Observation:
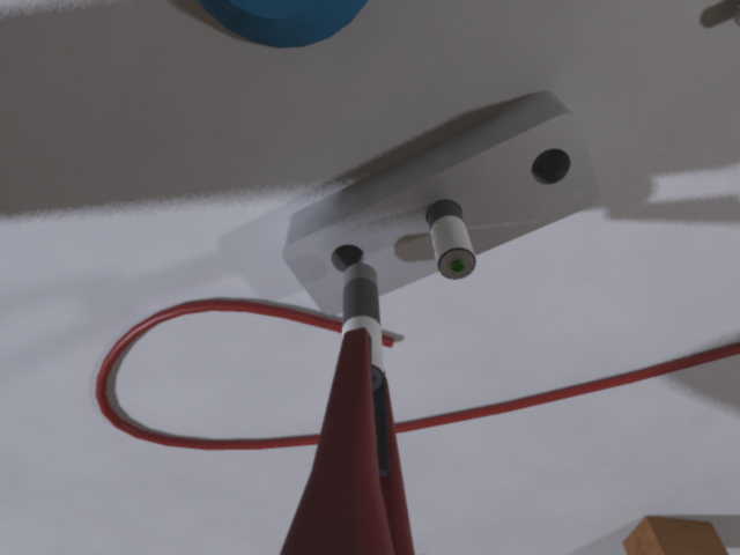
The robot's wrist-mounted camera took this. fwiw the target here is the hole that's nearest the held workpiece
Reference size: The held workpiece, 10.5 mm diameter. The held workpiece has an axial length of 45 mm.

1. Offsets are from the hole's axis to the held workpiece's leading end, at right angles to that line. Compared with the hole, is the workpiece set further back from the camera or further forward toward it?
Further forward
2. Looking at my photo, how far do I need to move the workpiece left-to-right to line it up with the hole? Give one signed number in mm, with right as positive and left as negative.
-3.9 mm
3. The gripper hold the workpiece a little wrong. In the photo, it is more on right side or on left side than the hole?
Right side
